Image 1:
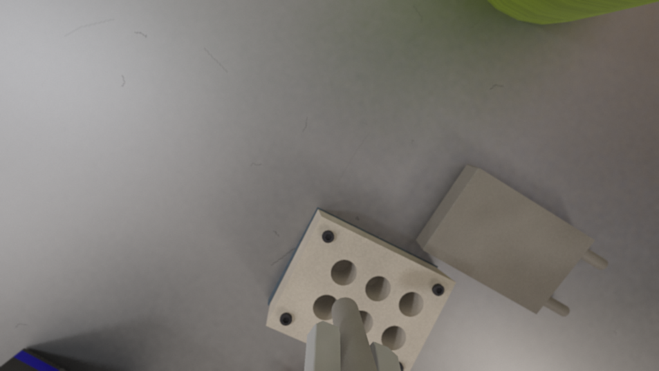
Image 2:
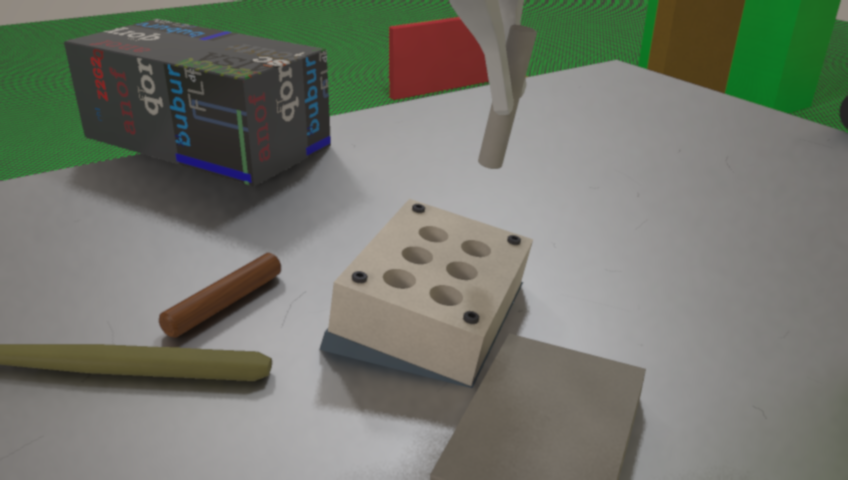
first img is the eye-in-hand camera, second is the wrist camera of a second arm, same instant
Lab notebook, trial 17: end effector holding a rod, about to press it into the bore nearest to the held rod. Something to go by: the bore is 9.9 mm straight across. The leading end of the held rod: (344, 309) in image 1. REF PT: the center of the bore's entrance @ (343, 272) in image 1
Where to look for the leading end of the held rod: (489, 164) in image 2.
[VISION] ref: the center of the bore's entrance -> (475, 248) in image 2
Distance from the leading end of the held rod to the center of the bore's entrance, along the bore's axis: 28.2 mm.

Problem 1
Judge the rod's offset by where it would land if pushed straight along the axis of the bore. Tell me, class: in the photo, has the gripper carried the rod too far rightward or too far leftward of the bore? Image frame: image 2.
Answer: It has carried it too far leftward.
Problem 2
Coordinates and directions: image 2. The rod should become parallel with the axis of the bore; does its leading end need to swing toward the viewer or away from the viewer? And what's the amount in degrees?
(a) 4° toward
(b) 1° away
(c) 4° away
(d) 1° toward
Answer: c
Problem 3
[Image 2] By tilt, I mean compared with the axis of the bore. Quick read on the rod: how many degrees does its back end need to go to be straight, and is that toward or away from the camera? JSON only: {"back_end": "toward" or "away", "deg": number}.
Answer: {"back_end": "toward", "deg": 4}
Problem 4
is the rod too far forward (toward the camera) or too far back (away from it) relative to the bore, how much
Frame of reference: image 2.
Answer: too far back, 3 mm
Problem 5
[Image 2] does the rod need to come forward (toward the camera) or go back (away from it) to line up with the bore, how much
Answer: forward, 3 mm
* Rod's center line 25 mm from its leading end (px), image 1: (355, 361)
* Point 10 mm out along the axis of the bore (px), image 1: (348, 282)
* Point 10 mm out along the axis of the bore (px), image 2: (482, 221)
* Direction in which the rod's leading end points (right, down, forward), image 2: [-0.18, 0.86, 0.47]
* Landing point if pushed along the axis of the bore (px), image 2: (471, 241)
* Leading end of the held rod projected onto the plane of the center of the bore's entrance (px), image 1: (333, 275)
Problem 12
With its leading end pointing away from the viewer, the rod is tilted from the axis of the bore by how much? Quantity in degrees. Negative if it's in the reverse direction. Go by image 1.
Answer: 3
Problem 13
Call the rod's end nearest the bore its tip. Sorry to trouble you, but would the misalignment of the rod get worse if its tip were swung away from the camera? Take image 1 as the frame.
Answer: Yes
